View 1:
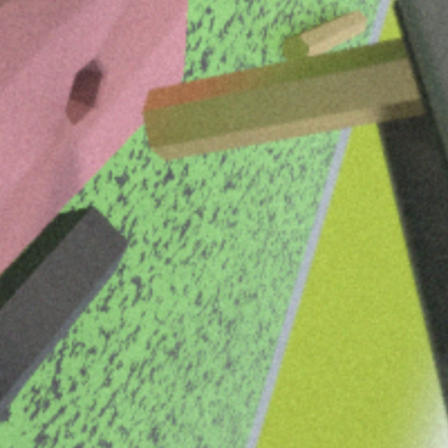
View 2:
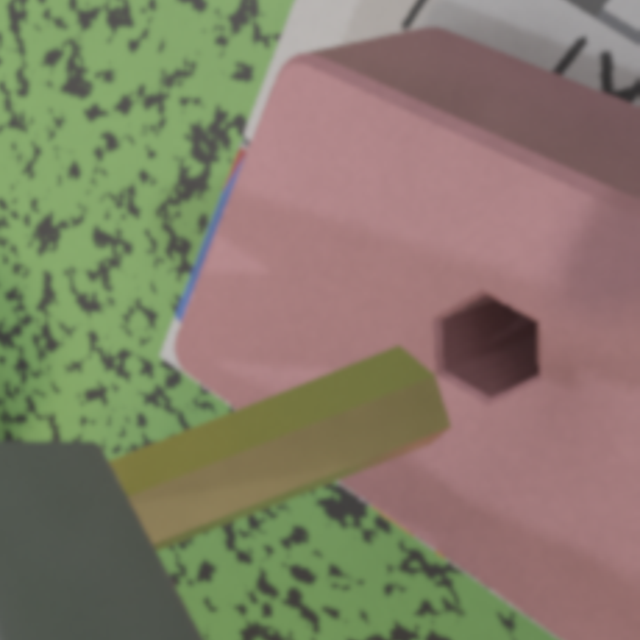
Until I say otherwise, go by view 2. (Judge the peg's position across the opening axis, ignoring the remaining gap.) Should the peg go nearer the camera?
No

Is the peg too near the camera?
Yes

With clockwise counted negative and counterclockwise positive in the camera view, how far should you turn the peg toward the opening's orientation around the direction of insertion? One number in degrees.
-6°

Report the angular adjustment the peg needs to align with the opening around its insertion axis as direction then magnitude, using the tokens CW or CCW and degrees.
CW 6

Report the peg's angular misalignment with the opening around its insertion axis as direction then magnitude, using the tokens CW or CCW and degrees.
CCW 6

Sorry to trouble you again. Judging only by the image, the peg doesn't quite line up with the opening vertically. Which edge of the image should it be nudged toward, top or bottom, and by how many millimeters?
Top, 1.7 mm

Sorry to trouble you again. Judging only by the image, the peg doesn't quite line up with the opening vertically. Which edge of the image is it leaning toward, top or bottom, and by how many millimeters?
Bottom, 1.7 mm

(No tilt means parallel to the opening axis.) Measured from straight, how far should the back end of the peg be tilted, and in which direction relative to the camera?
29°, toward the camera

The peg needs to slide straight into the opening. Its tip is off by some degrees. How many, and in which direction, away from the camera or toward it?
29 degrees, toward the camera.

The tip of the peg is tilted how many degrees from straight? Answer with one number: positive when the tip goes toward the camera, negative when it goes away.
+29°
